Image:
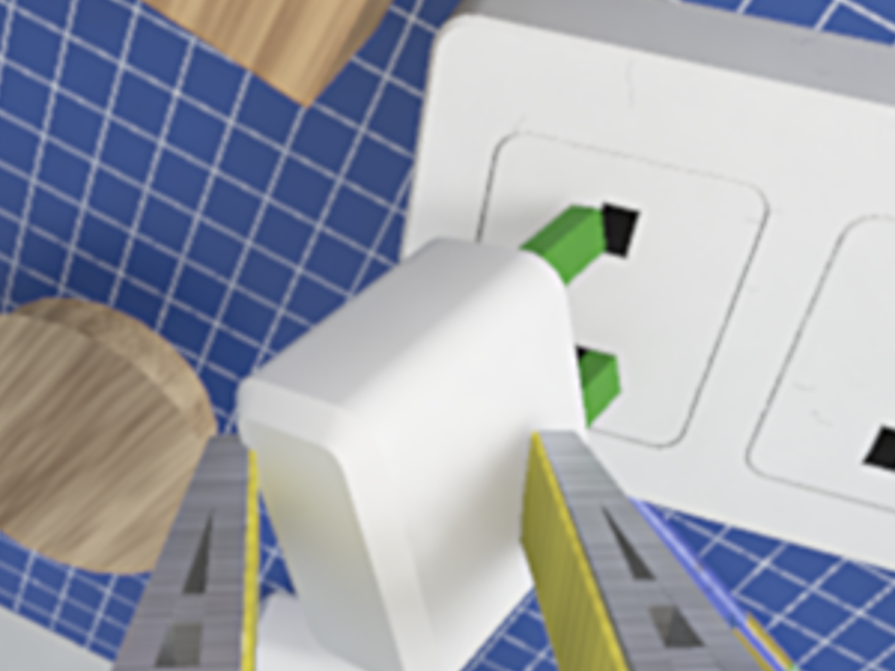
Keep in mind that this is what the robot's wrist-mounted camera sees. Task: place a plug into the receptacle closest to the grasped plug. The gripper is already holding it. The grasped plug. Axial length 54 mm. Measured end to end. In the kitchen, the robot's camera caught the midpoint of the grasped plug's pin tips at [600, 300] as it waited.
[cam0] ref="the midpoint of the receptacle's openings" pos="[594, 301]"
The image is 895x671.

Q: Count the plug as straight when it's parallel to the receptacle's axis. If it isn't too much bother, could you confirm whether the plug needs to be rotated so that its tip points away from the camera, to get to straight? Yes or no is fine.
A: Yes

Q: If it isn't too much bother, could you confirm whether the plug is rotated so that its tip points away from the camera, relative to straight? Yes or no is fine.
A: No

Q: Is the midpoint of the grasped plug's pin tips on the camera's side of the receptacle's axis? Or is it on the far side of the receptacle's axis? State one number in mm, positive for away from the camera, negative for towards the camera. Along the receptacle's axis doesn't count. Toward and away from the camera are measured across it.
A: -0.9

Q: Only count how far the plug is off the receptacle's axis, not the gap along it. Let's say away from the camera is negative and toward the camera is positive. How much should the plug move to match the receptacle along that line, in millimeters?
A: -0.9 mm

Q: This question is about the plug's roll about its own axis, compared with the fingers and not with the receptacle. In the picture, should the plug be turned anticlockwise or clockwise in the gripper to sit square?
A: clockwise

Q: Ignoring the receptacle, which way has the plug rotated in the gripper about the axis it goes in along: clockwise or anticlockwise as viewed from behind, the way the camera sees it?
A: anticlockwise

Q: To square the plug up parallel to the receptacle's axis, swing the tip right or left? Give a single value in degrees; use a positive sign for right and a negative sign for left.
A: -23

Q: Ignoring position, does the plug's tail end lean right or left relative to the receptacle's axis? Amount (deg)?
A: 23° left

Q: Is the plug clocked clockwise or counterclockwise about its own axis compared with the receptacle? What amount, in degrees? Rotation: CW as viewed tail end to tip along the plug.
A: 20° counterclockwise

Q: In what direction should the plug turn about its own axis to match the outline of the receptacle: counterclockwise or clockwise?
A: clockwise
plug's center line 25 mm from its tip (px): [490, 404]

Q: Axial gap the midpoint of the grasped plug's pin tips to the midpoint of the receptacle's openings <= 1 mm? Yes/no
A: yes
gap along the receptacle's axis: 0.8 mm
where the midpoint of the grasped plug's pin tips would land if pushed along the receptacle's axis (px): [600, 297]
